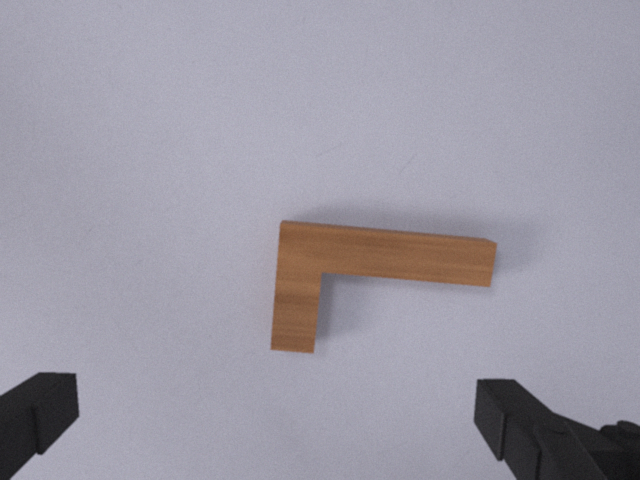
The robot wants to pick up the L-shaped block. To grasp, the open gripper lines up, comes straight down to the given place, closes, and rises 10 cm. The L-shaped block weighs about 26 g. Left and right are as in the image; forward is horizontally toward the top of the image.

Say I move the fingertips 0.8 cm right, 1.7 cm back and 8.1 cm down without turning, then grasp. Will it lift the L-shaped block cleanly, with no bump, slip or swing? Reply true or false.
false
